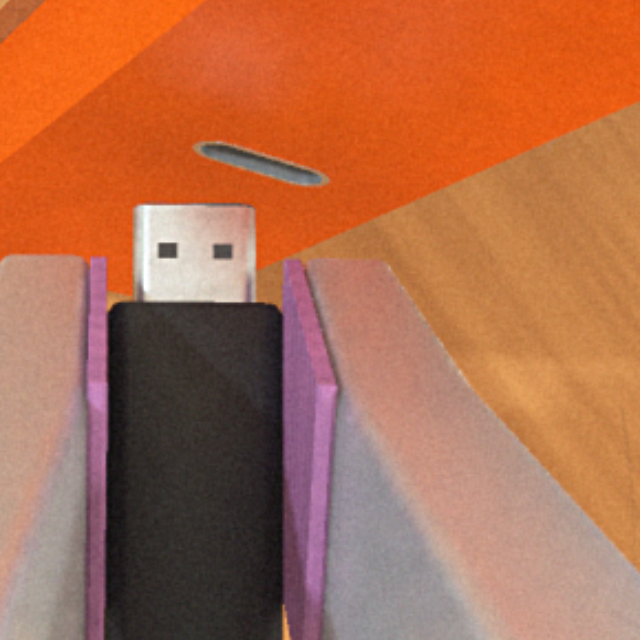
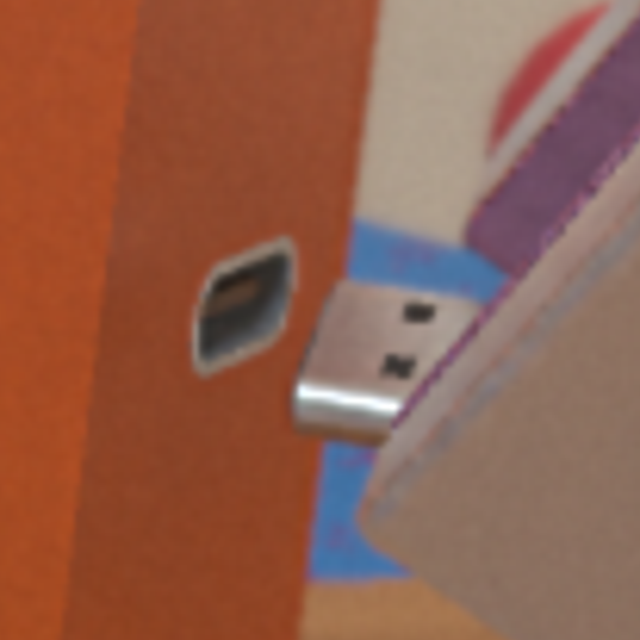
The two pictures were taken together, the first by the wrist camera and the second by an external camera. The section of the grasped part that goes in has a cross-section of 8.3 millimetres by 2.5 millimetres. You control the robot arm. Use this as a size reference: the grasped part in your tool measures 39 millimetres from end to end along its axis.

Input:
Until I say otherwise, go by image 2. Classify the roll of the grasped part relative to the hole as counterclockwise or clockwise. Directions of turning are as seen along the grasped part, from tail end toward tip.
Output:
counterclockwise
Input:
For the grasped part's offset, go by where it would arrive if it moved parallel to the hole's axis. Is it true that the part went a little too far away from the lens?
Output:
No
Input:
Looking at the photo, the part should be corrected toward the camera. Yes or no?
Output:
No
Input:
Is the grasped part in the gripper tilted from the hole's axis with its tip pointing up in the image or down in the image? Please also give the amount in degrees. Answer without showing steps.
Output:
down, 2.8°
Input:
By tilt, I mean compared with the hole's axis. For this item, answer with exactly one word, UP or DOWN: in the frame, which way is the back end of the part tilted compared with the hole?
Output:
UP
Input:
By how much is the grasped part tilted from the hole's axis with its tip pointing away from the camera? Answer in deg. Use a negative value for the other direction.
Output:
-10.3
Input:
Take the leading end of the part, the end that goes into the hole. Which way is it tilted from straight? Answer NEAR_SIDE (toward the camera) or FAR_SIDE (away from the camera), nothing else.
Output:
NEAR_SIDE
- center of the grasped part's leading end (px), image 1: (194, 206)
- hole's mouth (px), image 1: (261, 163)
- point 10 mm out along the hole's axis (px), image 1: (236, 304)
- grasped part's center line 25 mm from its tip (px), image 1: (192, 580)
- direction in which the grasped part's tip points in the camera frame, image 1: [0.01, -0.99, 0.14]
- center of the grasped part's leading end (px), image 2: (311, 355)
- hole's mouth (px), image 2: (243, 305)
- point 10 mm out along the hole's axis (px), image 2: (510, 361)
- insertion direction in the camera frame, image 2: [-0.91, -0.17, 0.38]
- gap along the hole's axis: 4 mm
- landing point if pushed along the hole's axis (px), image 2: (200, 331)
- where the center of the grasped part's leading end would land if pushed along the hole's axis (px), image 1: (205, 148)
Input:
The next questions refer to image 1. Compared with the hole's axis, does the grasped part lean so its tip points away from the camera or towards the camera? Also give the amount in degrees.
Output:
towards, 3.4°
